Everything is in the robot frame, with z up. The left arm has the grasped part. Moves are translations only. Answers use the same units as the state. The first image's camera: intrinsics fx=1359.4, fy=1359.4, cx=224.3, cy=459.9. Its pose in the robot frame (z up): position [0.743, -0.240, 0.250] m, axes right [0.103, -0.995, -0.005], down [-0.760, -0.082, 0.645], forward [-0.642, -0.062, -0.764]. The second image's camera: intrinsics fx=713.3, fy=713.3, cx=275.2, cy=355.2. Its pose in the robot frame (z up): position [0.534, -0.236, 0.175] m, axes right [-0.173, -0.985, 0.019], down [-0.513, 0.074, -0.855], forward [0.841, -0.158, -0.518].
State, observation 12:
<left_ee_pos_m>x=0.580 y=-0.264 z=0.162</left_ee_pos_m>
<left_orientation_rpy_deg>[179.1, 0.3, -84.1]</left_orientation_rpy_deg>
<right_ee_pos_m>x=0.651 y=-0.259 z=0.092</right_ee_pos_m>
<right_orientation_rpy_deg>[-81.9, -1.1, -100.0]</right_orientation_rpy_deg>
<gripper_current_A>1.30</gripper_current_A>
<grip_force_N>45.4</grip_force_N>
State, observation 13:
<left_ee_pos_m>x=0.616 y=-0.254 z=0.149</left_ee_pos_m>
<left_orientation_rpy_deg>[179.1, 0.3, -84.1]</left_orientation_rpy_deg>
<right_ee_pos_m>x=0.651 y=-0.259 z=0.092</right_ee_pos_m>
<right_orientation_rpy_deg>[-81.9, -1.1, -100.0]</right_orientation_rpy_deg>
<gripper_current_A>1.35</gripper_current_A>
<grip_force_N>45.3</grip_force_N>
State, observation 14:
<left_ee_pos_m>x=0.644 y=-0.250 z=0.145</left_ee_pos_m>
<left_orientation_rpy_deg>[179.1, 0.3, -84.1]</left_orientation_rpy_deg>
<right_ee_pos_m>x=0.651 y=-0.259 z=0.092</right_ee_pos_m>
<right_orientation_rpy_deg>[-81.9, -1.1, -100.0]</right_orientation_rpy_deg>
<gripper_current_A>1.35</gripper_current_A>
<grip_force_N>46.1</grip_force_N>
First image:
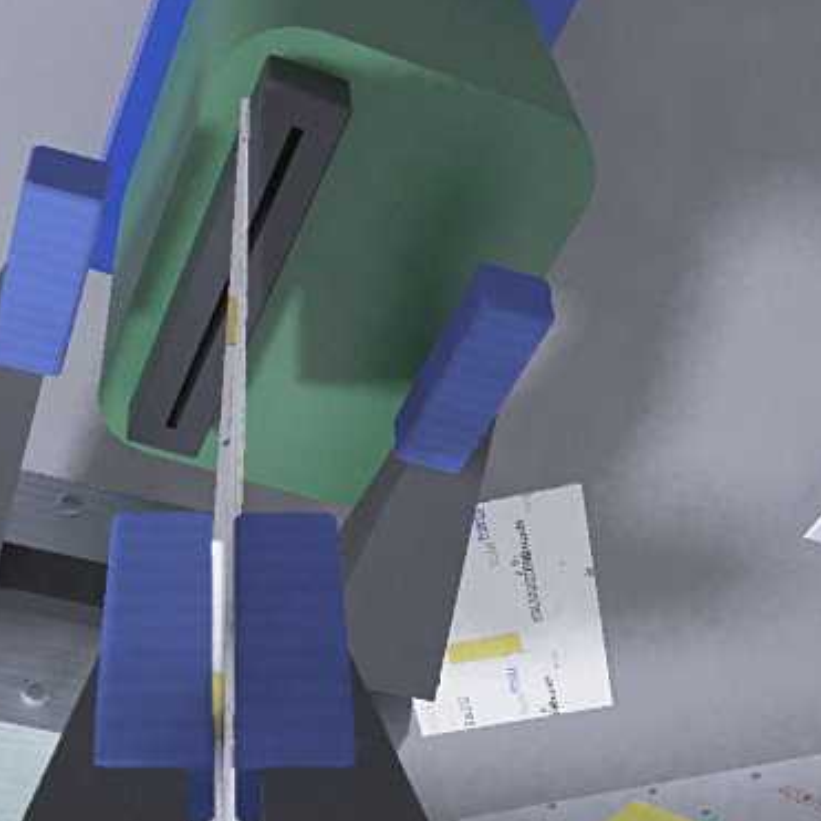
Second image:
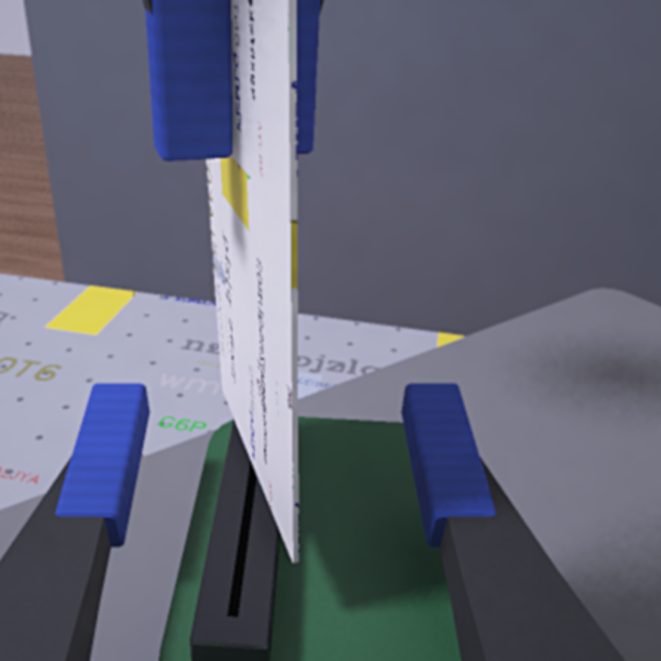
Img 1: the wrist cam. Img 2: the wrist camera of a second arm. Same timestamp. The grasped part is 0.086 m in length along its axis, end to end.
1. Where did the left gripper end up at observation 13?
x=0.616 y=-0.254 z=0.149
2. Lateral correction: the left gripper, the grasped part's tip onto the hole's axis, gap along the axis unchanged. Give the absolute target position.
x=0.639 y=-0.248 z=0.145
